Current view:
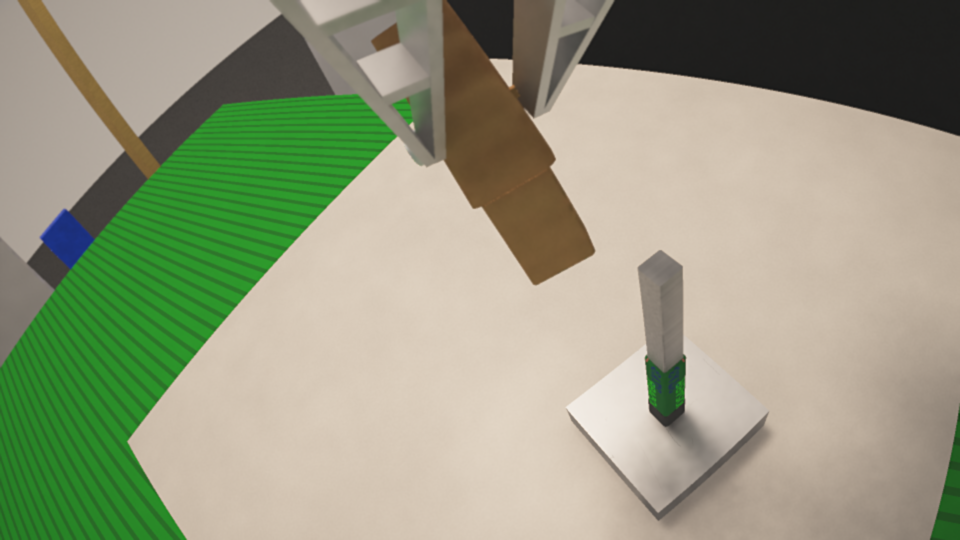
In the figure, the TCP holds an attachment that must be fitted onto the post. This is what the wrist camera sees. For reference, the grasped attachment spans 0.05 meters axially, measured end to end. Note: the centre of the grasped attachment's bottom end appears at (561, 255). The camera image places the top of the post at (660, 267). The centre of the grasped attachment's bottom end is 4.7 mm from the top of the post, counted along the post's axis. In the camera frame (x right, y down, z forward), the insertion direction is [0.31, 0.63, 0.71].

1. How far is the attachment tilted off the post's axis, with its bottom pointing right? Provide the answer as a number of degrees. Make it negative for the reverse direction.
16
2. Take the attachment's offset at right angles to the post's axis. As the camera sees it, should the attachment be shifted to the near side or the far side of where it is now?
the near side
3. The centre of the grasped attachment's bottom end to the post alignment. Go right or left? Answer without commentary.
Right
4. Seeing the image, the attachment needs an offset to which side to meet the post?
The right
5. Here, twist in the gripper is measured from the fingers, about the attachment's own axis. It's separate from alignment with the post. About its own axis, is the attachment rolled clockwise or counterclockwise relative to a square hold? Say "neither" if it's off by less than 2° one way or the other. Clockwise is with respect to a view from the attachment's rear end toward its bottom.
Clockwise
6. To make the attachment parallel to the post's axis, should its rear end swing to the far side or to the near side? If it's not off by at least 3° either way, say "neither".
Near side
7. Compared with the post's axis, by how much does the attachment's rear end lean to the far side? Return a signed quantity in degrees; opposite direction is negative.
19
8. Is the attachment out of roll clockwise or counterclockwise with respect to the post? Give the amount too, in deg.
Clockwise, 23°
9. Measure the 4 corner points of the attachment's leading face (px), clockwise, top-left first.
(529, 257), (585, 226), (597, 253), (533, 288)
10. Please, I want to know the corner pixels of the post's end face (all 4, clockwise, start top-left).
(636, 268), (660, 249), (684, 266), (659, 286)
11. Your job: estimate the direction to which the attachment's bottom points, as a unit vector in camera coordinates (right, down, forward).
[0.53, 0.76, 0.37]
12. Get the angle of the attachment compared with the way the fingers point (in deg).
48°
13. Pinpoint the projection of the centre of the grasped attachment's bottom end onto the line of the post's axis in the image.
(658, 250)
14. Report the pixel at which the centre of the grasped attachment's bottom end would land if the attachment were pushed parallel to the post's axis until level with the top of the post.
(565, 271)
